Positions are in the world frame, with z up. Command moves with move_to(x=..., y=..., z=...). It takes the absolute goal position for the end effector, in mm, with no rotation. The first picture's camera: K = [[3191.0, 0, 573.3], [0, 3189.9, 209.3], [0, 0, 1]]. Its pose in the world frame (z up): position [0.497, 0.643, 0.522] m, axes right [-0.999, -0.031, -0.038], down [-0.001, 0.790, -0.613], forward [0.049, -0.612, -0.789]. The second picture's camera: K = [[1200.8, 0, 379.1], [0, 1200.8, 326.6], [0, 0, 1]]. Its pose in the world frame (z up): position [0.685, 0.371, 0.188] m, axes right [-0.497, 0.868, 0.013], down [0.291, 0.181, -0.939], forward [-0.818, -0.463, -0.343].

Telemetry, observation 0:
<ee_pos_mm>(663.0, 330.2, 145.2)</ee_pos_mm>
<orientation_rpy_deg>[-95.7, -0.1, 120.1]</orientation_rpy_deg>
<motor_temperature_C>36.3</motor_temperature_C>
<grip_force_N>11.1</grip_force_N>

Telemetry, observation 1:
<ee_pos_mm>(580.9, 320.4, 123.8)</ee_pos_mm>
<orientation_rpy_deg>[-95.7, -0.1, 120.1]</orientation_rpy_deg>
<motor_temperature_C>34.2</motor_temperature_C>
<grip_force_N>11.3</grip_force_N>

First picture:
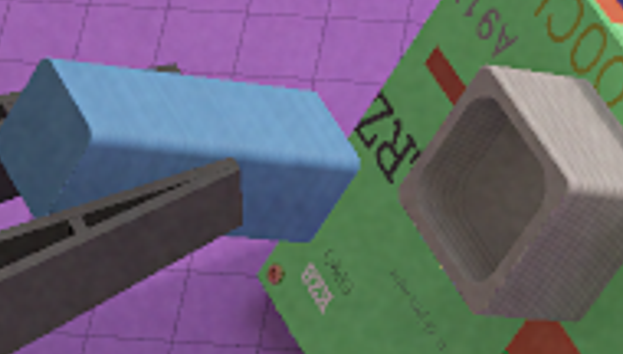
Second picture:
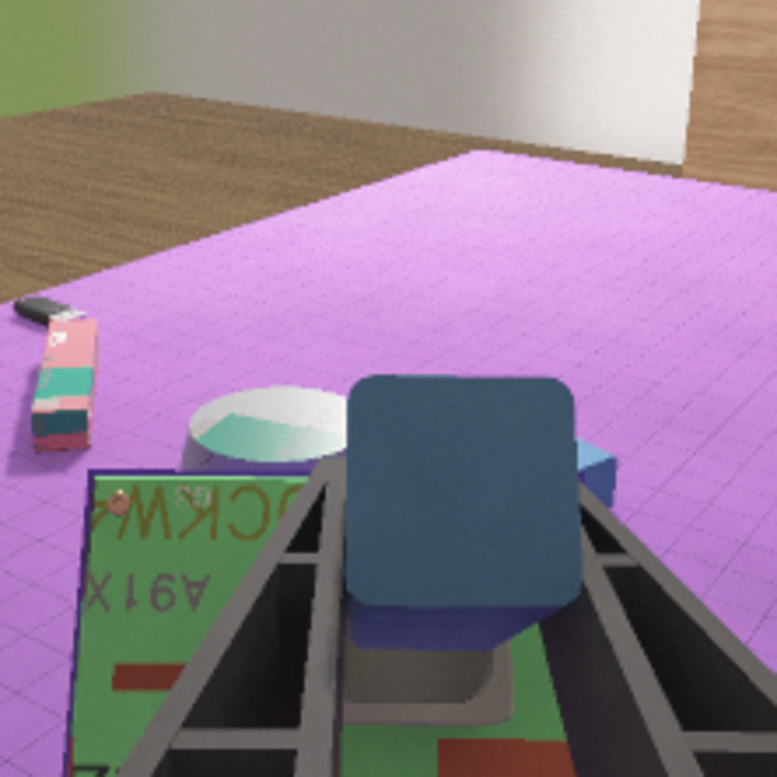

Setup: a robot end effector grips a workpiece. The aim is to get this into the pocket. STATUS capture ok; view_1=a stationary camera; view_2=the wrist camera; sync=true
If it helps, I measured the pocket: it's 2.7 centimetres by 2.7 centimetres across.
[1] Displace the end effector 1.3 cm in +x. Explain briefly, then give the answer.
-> Now at (580.9, 320.4, 123.8)
Move by (13.0, 0.0, 0.0)
x: 580.9 + 13.0 = 593.9
y: 320.4 + 0.0 = 320.4
z: 123.8 + 0.0 = 123.8
So: move_to(x=593.9, y=320.4, z=123.8)
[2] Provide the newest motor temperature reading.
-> 34.2 C
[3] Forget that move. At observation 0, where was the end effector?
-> (663.0, 330.2, 145.2)
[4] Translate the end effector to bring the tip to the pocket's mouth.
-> move_to(x=554.7, y=304.0, z=97.0)
